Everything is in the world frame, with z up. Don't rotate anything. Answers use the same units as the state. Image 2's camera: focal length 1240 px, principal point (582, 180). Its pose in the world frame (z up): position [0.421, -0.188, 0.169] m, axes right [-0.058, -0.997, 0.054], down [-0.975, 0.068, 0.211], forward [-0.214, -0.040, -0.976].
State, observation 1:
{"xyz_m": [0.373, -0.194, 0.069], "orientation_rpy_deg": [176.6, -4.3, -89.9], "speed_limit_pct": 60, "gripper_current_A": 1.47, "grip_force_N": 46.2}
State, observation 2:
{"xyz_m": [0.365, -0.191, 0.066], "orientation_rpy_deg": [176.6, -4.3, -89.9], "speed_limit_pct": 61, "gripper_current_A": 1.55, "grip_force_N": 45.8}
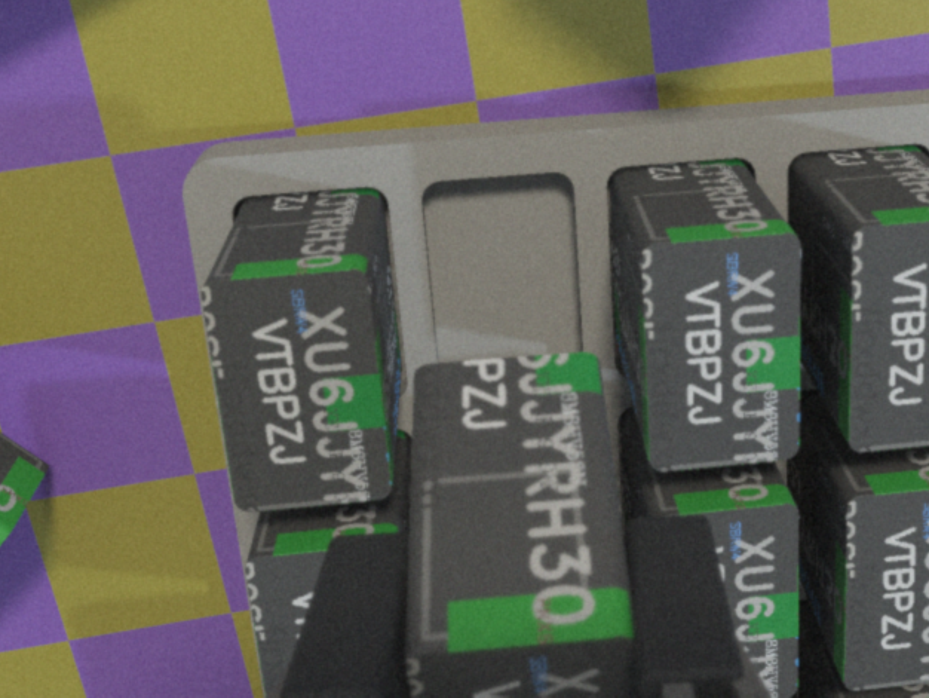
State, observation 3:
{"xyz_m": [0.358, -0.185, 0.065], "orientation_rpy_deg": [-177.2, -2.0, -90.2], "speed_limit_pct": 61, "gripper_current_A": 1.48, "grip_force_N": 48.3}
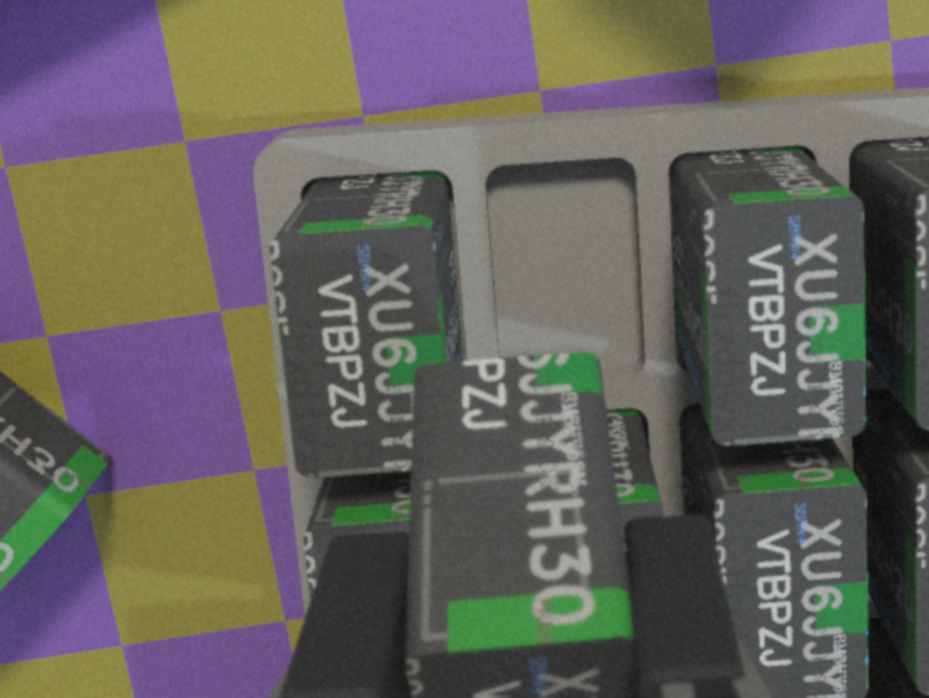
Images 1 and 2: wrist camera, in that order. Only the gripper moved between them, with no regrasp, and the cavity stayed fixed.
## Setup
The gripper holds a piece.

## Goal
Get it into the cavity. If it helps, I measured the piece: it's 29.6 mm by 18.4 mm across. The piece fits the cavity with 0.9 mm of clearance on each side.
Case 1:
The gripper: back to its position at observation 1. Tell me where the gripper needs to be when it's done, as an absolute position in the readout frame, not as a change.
[0.373, -0.194, 0.069]
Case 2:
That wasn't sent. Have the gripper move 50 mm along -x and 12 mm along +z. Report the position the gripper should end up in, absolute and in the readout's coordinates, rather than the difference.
[0.308, -0.185, 0.077]
